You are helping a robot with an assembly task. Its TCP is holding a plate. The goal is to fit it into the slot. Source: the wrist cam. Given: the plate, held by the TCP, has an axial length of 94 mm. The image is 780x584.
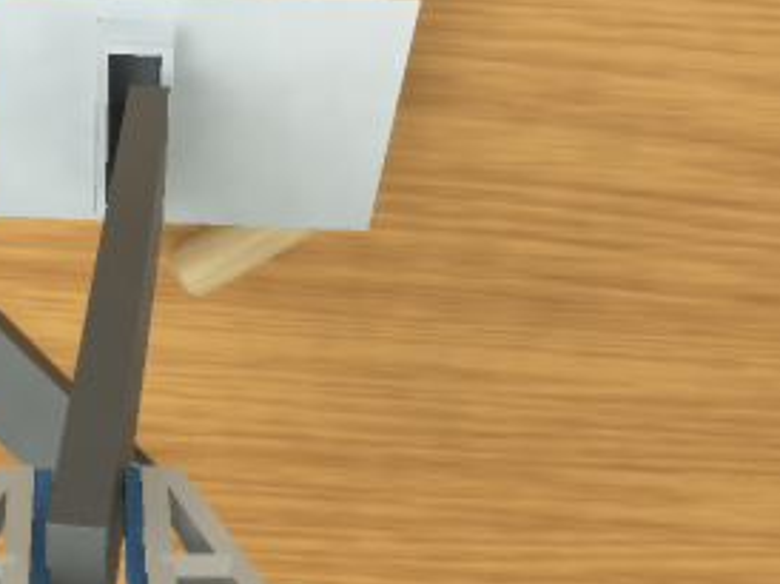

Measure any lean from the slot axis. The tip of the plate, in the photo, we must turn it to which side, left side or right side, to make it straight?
left

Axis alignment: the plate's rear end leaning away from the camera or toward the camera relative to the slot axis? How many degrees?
Away, 1°

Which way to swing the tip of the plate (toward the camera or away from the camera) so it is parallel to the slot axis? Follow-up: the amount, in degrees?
Away, 1°

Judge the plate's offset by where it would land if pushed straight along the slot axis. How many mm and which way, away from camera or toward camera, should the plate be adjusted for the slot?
1 mm toward the camera.

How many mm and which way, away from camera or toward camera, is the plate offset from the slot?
1 mm away from the camera.

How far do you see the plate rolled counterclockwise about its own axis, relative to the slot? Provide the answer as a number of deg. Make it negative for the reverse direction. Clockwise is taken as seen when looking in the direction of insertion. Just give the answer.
1

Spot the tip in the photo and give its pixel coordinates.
(147, 158)

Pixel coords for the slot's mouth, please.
(132, 134)

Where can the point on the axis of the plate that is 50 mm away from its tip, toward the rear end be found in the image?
(117, 350)

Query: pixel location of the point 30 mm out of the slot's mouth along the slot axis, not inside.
(127, 235)

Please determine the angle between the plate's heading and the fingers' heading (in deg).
7°

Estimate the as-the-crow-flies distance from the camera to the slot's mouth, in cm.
20.4 cm

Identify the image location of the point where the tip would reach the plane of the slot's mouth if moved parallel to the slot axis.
(147, 141)
